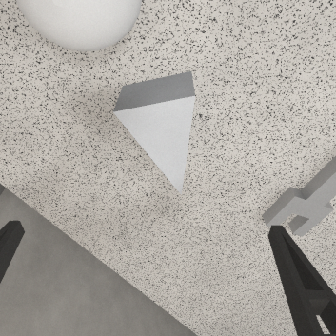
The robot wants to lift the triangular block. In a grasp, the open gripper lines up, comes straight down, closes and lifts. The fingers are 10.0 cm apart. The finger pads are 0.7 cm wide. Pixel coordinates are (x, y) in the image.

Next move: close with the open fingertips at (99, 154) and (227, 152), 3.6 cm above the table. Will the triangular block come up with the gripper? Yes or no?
Yes
